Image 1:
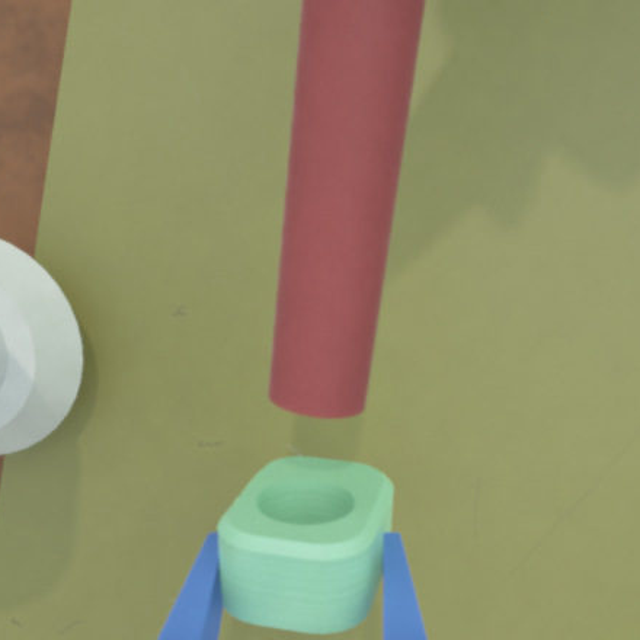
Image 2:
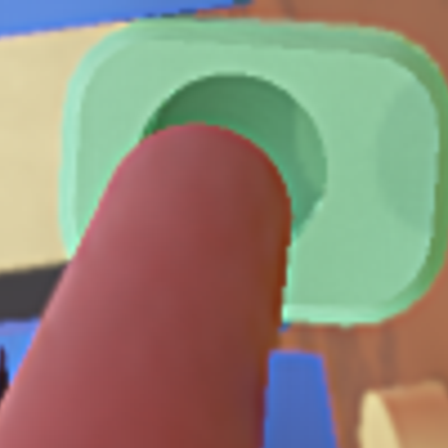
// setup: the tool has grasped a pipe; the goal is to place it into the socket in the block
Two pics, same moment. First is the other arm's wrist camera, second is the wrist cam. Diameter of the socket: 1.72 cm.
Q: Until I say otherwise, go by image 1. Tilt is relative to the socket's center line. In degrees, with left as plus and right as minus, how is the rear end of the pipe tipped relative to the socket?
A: -5.6°
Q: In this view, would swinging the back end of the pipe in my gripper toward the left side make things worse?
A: No
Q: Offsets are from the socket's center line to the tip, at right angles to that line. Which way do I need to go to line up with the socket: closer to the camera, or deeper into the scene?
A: Deeper into the scene.
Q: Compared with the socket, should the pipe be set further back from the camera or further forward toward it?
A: Further back
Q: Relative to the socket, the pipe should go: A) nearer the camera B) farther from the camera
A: B
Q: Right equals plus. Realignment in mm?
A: -1.7 mm
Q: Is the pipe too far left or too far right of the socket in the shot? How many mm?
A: Right, 1.7 mm
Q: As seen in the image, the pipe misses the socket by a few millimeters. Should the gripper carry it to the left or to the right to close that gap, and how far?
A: To the left, 1.7 mm
